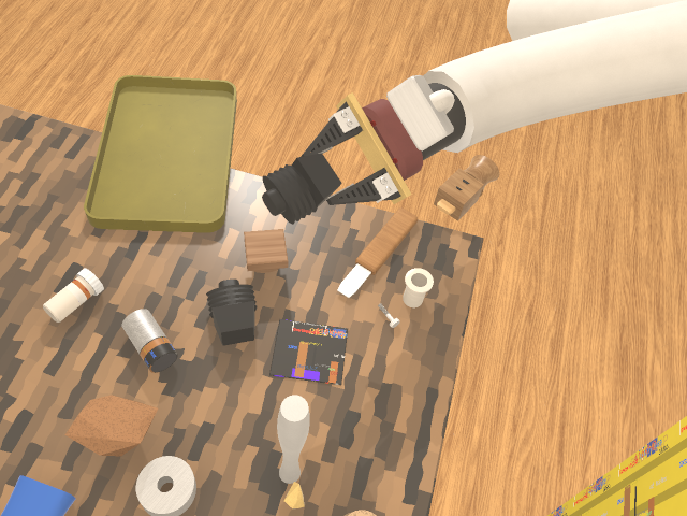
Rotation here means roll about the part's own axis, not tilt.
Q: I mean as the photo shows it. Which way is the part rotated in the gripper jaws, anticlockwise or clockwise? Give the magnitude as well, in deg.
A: anticlockwise, 6.2°
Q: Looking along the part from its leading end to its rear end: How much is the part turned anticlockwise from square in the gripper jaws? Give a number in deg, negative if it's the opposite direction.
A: 6.2
